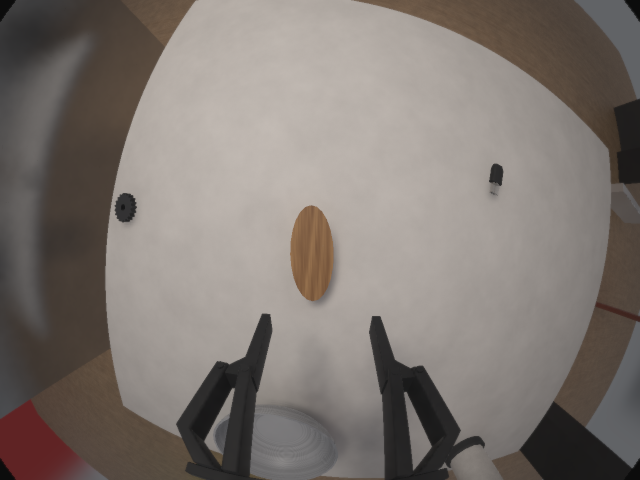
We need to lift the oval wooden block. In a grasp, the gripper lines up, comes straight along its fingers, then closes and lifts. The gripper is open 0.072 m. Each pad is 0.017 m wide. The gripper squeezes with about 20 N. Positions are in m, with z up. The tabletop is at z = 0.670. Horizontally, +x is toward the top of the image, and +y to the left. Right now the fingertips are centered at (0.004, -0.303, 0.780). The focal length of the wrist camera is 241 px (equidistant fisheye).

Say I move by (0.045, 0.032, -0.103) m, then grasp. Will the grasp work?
No

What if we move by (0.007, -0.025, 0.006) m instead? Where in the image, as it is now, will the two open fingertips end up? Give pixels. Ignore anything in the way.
(305, 318) and (406, 317)

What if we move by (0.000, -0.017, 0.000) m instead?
(294, 323) and (392, 323)
